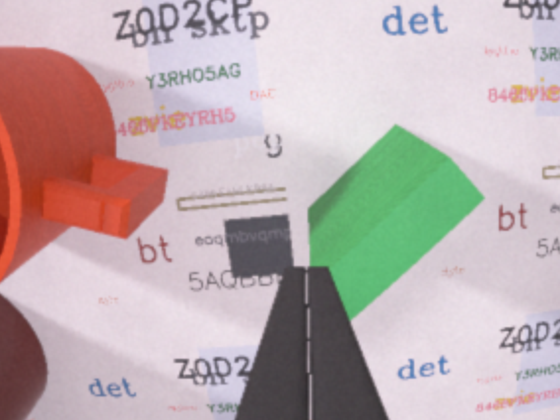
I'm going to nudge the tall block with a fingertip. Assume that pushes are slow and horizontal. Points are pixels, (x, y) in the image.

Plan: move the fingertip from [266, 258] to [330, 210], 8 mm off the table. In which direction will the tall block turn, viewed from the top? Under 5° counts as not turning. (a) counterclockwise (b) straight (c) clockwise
b
